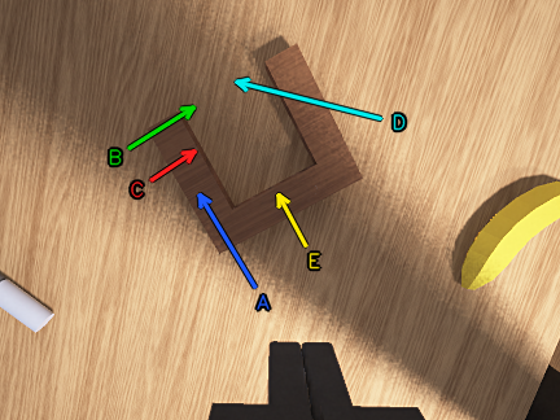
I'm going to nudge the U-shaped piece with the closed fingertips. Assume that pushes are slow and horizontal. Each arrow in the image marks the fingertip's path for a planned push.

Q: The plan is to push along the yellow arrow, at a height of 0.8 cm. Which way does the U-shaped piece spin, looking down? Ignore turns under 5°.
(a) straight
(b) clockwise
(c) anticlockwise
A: a

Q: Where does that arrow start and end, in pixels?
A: From (305, 245) to (278, 195)
